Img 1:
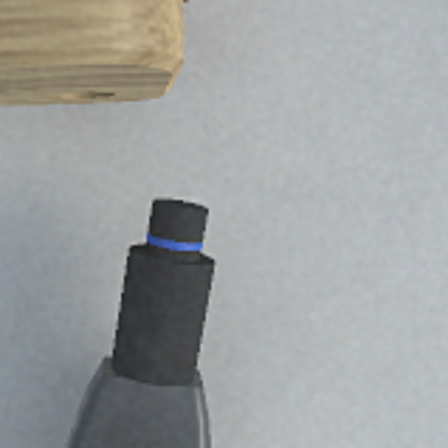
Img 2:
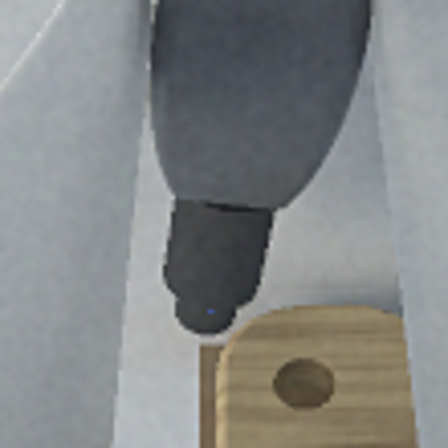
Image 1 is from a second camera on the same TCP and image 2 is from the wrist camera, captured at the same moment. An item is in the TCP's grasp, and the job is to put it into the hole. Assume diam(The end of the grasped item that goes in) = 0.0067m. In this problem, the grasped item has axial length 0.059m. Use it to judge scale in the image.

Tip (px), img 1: (180, 203)
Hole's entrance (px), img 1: (84, 95)
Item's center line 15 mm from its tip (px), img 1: (160, 324)
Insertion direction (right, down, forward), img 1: [-0.02, -0.96, -0.26]
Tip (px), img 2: (204, 314)
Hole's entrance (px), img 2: (304, 383)
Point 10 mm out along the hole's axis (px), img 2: (305, 337)
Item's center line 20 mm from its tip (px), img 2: (228, 183)
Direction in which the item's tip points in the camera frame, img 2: [-0.16, 0.85, 0.50]
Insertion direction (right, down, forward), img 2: [0.01, 0.79, 0.61]
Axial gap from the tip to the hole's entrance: 12.9 mm
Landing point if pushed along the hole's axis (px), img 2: (209, 375)
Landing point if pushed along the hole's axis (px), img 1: (179, 95)
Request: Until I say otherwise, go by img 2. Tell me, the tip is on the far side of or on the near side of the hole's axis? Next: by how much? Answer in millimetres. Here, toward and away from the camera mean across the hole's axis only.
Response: 1.6 mm to the far side
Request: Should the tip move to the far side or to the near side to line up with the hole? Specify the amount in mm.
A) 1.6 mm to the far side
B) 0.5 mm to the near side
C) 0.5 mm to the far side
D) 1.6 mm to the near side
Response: D
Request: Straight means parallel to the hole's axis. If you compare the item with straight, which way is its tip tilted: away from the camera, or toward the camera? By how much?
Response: Toward the camera, 6.9 degrees
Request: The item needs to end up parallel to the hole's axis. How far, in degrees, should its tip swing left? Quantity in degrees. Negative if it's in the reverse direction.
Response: -9.8
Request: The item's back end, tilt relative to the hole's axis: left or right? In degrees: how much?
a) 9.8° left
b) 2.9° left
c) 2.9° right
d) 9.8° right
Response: d
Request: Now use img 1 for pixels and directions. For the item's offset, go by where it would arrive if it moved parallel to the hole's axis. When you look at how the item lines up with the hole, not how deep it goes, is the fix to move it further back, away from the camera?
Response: No
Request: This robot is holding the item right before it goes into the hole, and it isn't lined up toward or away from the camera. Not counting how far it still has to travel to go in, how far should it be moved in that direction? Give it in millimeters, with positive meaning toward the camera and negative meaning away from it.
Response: +1.5 mm
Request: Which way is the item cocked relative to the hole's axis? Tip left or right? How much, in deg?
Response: 9.7° right
